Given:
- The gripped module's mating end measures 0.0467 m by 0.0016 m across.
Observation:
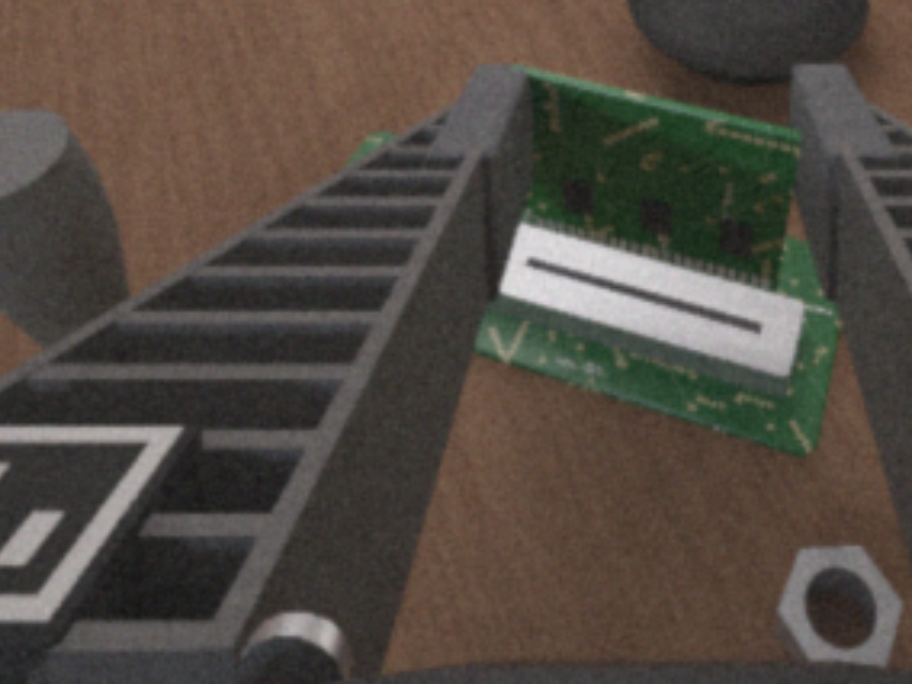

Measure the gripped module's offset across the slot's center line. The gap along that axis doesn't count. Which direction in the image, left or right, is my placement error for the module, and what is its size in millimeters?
Right, 1.9 mm
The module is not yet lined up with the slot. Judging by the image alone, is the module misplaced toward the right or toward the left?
Toward the right
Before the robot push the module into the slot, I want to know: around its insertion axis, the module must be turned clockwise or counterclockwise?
Clockwise
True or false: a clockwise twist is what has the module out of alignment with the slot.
False
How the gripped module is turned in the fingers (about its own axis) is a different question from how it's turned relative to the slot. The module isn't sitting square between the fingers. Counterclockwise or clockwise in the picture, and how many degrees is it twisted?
Clockwise, 16°
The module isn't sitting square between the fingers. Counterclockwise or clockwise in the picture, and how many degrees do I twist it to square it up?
Counterclockwise, 16°
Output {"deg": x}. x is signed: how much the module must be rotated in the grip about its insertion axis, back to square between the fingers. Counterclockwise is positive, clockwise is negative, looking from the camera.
{"deg": 16}
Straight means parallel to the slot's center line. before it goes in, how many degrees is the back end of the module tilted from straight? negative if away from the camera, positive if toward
+5°
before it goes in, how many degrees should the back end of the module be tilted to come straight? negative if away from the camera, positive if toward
-5°
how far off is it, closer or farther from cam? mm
closer, 2.0 mm
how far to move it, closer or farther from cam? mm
farther, 2.0 mm
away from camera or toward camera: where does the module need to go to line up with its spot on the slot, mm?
away from camera, 2.0 mm
